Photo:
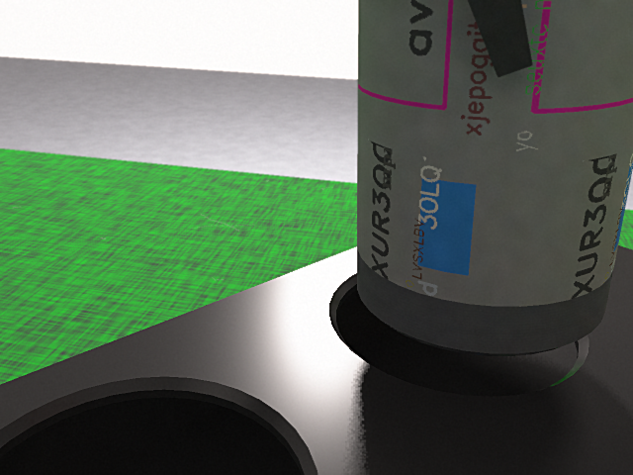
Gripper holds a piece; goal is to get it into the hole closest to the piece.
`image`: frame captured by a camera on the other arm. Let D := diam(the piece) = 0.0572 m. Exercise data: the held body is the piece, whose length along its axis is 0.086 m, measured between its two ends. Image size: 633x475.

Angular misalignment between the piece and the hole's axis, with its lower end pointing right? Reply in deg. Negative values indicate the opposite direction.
3

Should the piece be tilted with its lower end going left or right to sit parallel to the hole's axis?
Left

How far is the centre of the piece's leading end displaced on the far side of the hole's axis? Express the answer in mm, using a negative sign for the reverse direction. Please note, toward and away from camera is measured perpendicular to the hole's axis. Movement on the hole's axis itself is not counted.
-9.6
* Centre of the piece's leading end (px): [475, 292]
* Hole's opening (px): [454, 314]
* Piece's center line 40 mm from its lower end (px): [489, 130]
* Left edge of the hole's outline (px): [340, 295]
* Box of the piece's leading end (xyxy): [365, 246, 594, 355]
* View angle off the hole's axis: 60°
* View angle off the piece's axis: 62°
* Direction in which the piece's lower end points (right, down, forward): [0.03, 0.92, 0.40]
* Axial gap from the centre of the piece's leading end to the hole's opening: 12.8 mm
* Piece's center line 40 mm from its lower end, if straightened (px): [499, 130]
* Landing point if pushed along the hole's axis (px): [468, 337]
